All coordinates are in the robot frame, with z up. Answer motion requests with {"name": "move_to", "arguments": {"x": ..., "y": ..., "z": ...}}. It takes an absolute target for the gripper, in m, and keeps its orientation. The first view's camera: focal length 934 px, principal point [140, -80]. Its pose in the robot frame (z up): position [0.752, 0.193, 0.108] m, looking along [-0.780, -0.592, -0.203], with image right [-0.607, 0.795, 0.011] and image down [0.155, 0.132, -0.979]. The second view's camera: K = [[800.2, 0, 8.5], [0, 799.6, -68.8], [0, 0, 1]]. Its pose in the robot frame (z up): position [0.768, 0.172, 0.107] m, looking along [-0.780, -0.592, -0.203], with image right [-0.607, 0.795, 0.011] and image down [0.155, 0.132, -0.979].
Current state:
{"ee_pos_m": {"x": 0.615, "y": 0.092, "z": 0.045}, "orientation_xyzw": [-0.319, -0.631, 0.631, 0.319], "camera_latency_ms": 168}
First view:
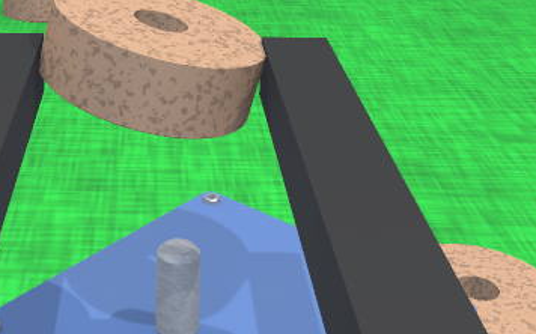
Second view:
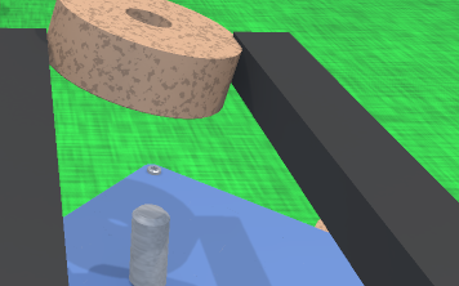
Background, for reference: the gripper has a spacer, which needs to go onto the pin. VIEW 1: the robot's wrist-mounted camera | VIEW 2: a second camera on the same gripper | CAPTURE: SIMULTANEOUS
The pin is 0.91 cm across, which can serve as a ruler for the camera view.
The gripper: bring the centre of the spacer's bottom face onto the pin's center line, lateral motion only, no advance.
{"name": "move_to", "arguments": {"x": 0.602, "y": 0.092, "z": 0.045}}
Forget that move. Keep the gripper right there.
{"name": "move_to", "arguments": {"x": 0.615, "y": 0.092, "z": 0.045}}
